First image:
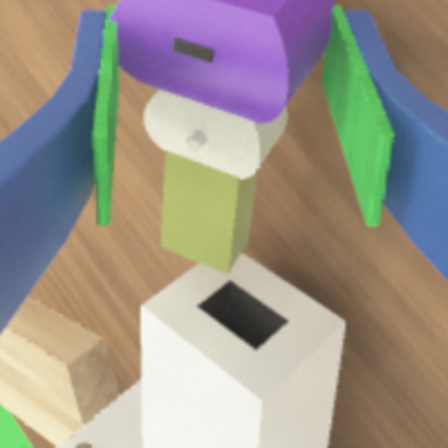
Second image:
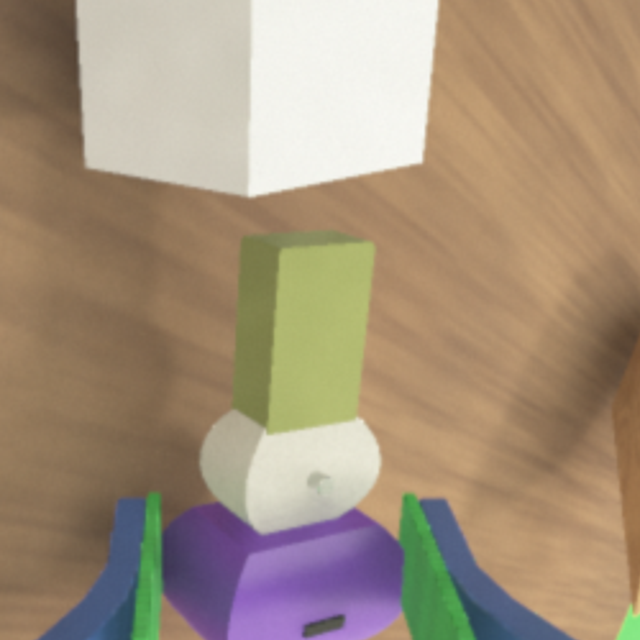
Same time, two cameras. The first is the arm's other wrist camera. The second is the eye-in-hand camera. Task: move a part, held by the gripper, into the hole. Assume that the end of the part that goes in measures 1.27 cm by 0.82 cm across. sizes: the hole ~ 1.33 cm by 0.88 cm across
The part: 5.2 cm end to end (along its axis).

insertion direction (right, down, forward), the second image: [0.00, -0.88, -0.47]
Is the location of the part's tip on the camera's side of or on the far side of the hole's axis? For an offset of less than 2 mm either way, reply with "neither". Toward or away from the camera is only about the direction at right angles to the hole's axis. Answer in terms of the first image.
far side
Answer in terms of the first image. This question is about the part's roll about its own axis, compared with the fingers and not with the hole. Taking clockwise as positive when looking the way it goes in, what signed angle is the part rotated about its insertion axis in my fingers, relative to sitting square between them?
29°
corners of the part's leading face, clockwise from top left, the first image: (183, 219), (245, 244), (227, 274), (162, 247)
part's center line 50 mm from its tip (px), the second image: (277, 618)
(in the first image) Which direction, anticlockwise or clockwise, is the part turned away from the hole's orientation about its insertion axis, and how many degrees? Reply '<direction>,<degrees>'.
anticlockwise,17
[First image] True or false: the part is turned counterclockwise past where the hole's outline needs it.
True
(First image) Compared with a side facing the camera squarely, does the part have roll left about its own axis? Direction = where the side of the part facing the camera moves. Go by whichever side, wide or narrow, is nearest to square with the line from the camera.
yes
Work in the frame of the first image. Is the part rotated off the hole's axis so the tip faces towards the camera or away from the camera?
away
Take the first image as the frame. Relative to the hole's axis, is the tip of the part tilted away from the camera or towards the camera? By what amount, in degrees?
away, 2°
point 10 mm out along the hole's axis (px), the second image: (253, 263)
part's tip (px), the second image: (308, 238)
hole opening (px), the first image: (242, 313)
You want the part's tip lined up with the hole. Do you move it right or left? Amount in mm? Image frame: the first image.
right, 7.0 mm
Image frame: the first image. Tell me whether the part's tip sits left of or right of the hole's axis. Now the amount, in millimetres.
left, 7.0 mm
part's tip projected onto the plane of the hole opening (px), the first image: (203, 284)
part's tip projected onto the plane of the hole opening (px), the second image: (312, 154)
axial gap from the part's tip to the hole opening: 8.9 mm
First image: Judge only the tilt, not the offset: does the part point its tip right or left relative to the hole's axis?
left
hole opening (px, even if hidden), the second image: (256, 164)
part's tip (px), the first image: (204, 246)
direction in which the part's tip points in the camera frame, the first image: [-0.04, 0.86, 0.51]
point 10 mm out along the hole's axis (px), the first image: (245, 269)
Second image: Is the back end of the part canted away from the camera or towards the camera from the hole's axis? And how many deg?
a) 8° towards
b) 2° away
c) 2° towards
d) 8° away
c
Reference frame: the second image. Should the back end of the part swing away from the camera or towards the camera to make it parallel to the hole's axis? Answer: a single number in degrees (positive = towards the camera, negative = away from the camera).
-2
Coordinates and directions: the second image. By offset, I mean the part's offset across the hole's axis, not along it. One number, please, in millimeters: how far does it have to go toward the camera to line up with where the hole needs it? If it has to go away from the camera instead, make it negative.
+7.1 mm
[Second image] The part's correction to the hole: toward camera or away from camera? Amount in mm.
Toward camera, 7.1 mm.
